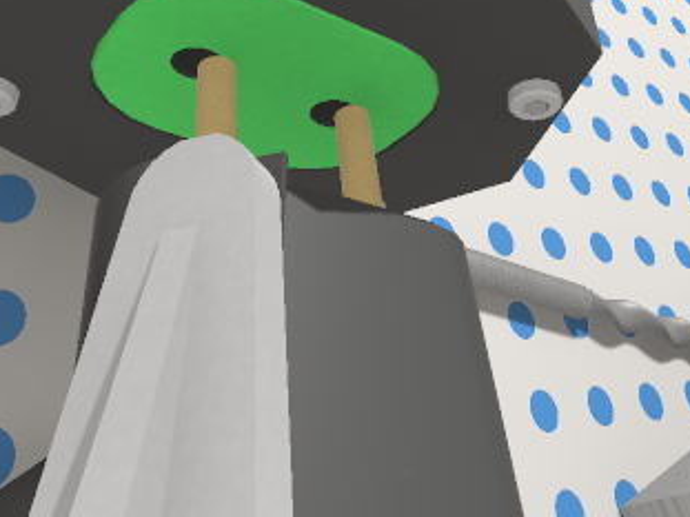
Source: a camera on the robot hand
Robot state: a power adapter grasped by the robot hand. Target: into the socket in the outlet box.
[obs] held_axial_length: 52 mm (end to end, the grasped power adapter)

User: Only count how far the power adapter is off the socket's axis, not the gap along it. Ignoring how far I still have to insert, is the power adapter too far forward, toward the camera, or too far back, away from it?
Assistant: It's too far forward.

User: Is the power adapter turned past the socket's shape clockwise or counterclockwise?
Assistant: clockwise

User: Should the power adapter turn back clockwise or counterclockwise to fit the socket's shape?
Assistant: counterclockwise

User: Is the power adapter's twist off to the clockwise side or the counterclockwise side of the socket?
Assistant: clockwise

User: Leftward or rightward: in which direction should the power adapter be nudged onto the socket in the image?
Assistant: Leftward

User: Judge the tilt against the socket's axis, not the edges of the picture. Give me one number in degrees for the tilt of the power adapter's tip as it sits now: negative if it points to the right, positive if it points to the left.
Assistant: +6°

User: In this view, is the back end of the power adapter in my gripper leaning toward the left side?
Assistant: No

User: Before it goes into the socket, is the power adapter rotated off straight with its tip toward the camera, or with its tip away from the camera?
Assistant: It's rotated with its tip away from the camera.

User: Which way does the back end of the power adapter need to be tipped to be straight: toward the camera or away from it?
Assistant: The back end needs to be tipped away from the camera.

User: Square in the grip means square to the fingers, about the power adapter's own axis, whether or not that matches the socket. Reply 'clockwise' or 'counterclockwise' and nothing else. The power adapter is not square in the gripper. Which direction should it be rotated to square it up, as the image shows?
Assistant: clockwise
